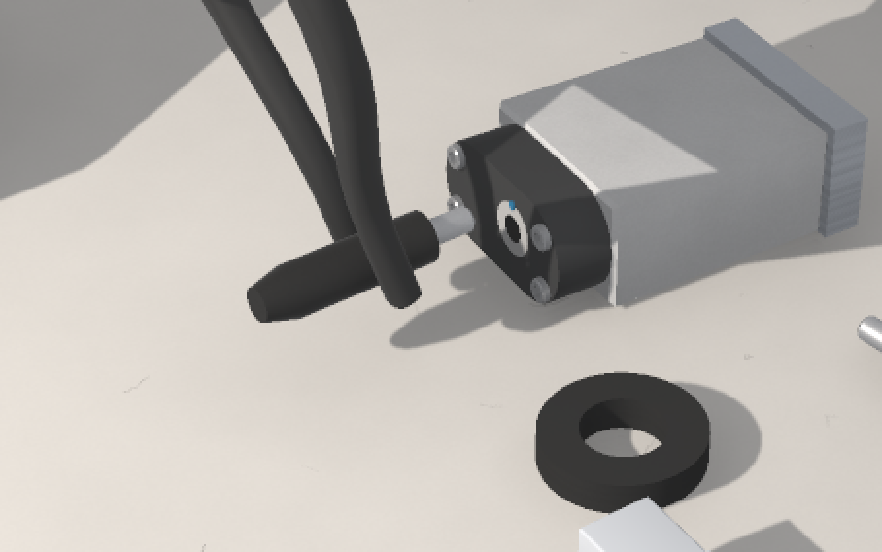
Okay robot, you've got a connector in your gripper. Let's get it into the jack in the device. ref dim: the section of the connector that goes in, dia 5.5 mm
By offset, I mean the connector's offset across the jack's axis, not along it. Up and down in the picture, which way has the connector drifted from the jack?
Up
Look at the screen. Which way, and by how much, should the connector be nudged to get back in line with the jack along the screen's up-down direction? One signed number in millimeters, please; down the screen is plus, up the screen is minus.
+5 mm
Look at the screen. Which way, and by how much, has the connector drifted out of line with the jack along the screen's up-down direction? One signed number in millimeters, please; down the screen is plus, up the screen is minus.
-5 mm
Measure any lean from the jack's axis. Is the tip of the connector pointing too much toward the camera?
No
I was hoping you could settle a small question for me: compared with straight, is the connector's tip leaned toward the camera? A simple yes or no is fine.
No
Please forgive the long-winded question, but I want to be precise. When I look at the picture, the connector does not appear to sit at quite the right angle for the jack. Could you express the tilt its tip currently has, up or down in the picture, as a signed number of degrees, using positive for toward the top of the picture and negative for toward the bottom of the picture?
+3°
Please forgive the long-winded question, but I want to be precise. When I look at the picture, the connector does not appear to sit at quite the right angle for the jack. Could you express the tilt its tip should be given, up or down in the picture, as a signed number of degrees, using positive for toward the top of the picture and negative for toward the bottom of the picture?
-3°
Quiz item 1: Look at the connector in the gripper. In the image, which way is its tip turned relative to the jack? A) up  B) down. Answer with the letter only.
A
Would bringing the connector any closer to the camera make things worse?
Yes
